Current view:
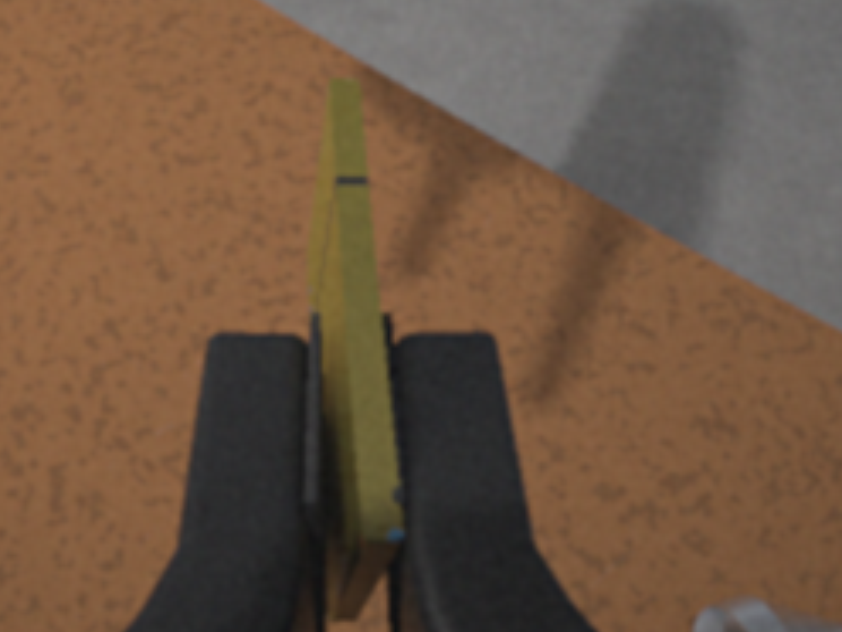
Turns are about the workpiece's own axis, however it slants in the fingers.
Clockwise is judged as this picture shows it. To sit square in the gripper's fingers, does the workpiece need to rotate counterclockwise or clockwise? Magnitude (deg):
6° counterclockwise
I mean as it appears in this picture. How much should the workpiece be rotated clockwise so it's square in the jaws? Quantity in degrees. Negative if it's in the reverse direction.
-6
